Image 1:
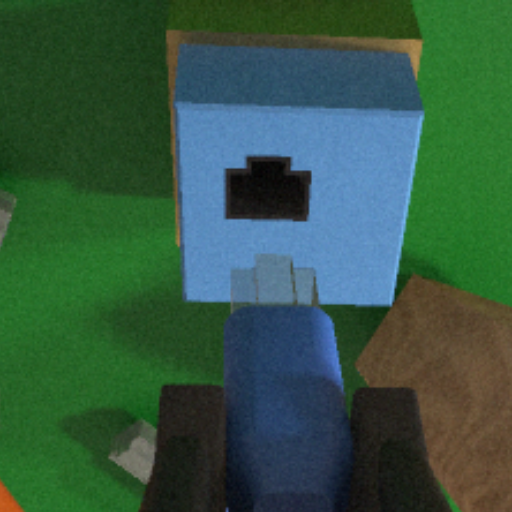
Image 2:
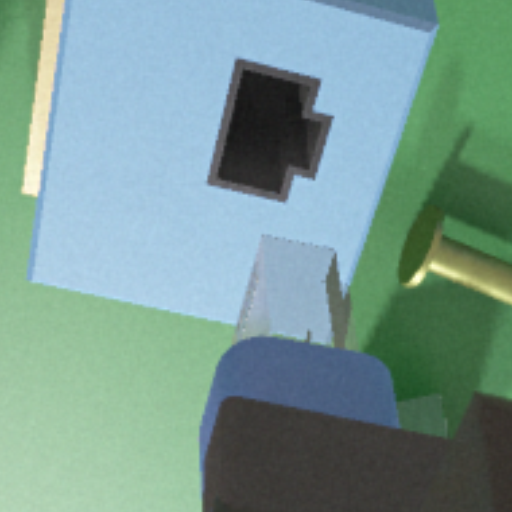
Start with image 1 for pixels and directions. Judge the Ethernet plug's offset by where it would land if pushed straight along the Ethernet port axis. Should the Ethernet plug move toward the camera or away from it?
away

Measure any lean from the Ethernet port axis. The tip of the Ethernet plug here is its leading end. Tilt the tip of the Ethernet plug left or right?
Right

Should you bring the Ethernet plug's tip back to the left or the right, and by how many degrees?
The right, 2°

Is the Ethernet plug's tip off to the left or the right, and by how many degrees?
The left, 2°

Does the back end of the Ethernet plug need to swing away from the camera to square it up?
Yes

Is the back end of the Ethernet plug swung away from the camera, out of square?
No

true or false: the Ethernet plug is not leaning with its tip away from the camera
false
